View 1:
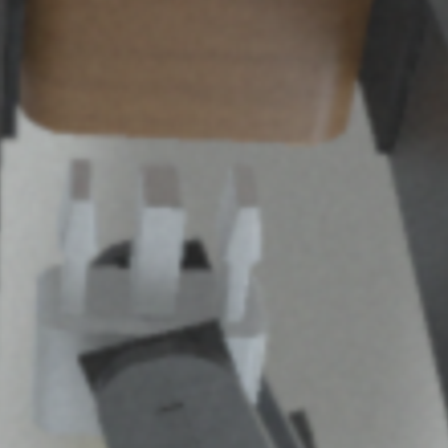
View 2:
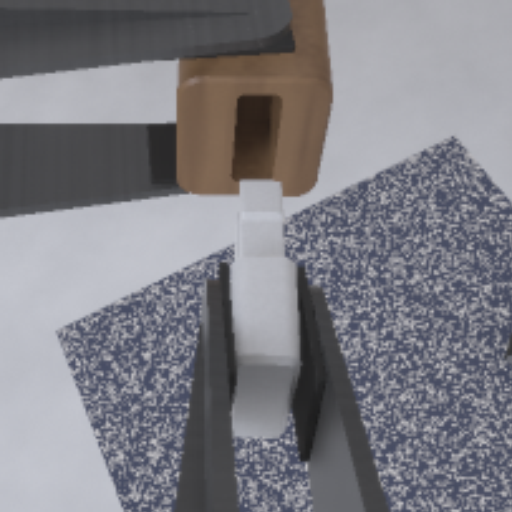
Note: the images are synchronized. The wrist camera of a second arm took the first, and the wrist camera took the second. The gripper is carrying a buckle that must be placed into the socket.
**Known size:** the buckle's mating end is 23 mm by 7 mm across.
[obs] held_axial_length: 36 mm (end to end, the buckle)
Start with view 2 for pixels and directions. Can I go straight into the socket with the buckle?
Yes. It's lined up and straight, so slide it straight in.

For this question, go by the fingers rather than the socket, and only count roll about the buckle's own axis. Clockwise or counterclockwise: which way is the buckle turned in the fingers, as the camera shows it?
counterclockwise

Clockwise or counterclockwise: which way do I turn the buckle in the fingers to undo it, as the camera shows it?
clockwise
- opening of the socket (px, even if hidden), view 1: (181, 49)
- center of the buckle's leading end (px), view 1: (163, 182)
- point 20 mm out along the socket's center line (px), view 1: (166, 192)
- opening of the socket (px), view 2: (255, 140)
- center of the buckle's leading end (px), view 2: (256, 218)
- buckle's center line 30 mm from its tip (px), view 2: (259, 366)
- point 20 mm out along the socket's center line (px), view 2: (257, 223)
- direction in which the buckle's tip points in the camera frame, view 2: [0.07, -0.80, 0.60]
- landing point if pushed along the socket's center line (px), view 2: (254, 142)
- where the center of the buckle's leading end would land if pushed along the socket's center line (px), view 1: (177, 49)
